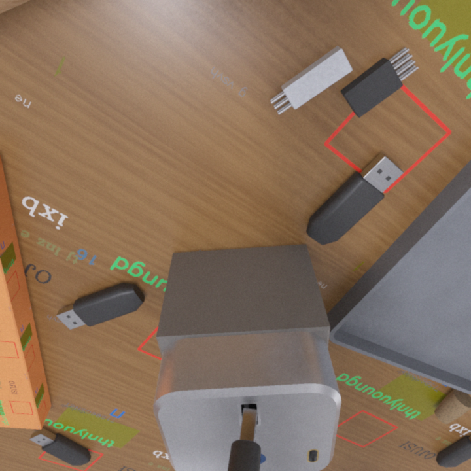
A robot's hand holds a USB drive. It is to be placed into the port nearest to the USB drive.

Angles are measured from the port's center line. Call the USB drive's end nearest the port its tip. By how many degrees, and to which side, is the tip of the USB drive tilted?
8° to the right

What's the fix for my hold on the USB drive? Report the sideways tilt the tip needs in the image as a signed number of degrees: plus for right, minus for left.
-8°

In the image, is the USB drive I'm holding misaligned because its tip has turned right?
Yes

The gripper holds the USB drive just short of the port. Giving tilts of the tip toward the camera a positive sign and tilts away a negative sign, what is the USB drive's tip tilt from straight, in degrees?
-5°

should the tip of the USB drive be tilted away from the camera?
no

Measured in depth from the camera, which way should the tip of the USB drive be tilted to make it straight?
Toward the camera

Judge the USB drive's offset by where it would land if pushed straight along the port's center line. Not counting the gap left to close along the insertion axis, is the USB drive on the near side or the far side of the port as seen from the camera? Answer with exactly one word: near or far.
near

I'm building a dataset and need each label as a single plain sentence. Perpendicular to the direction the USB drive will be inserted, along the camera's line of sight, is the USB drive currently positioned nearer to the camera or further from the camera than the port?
It is positioned nearer to the camera.

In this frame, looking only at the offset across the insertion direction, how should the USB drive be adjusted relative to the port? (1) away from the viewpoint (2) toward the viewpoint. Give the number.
1
